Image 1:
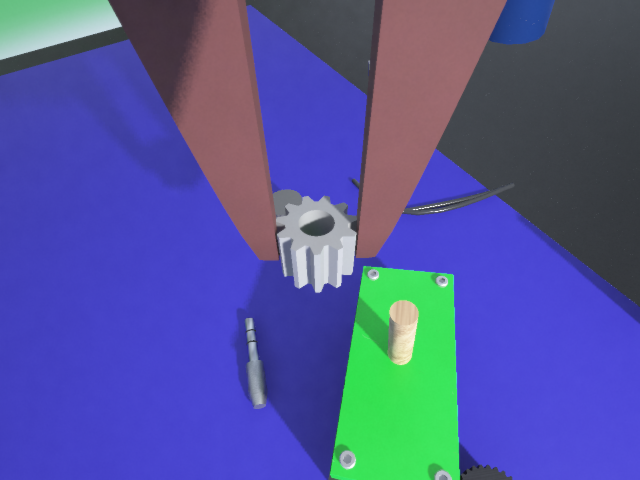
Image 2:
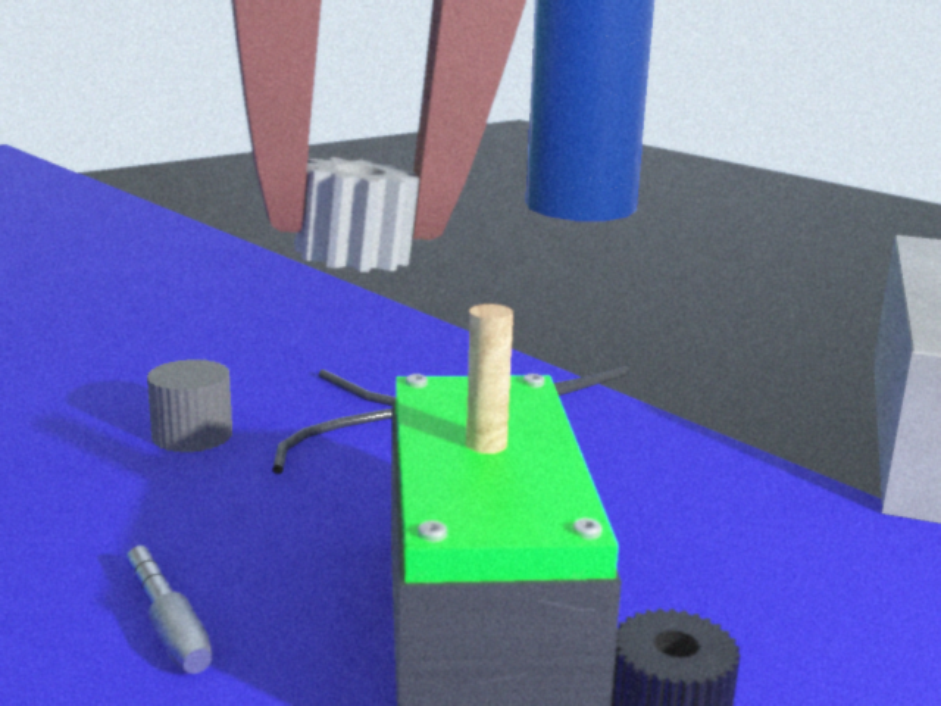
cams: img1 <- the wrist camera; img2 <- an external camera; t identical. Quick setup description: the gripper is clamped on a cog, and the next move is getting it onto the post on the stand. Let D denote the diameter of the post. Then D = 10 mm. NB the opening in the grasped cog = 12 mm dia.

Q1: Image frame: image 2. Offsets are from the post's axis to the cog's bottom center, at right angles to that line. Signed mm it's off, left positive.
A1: 33.0 mm
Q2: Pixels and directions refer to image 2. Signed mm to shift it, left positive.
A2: -33.0 mm
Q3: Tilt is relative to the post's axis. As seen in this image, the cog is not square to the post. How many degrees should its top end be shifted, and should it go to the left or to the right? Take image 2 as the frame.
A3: 6.0 degrees, to the left
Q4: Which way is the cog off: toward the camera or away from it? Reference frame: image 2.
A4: Away from the camera, 9.7 mm.
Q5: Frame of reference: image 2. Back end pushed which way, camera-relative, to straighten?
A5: Toward the camera.
